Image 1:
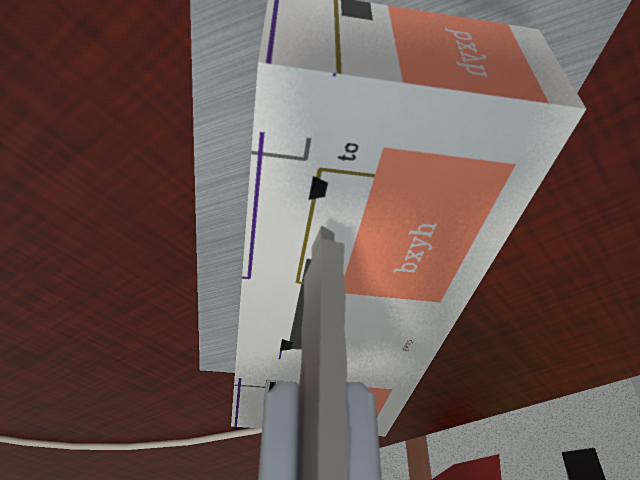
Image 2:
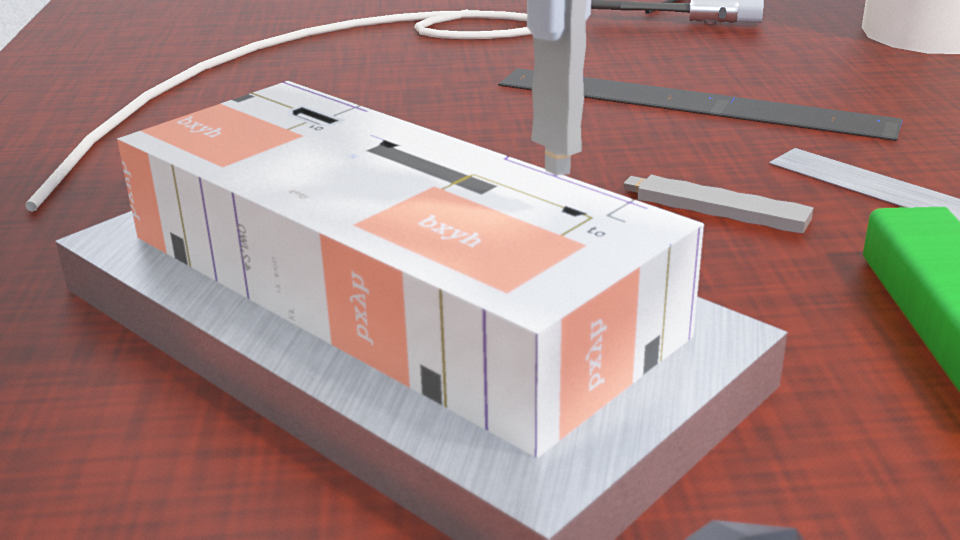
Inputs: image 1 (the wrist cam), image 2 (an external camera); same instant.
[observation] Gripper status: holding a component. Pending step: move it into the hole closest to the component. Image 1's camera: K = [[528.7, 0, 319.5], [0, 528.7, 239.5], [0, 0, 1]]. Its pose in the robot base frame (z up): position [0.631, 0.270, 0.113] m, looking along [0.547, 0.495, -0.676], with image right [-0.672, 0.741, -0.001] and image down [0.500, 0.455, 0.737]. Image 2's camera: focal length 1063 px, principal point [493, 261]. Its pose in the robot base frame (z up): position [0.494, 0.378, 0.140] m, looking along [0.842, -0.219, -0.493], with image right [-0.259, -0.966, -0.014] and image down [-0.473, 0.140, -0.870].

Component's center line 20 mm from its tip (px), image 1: [322, 333]
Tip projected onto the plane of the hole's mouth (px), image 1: [323, 203]
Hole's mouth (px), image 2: [572, 211]
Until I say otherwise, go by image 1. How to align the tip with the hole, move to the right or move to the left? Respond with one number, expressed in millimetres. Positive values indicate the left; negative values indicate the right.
1
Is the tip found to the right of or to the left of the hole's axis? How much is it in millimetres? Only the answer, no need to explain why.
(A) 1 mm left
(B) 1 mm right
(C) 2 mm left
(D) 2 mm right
B
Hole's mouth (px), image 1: [318, 189]
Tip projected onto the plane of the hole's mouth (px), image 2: [554, 209]
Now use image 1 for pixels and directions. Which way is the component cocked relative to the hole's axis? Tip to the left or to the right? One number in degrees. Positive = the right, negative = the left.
1
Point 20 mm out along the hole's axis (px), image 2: [574, 120]
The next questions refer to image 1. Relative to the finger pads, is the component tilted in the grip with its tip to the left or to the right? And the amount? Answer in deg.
1 degree right
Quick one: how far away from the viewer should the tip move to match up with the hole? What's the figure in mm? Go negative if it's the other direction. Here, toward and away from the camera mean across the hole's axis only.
-4
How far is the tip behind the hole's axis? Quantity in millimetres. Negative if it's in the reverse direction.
4
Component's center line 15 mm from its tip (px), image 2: [557, 101]
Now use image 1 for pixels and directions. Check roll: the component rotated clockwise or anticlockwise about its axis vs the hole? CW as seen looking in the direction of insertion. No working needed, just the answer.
Clockwise
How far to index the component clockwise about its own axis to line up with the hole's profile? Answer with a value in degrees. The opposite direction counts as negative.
-9
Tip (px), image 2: [555, 171]
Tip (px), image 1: [323, 236]
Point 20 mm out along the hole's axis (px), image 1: [318, 274]
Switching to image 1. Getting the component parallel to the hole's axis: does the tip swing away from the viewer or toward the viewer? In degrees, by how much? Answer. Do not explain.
0 degrees
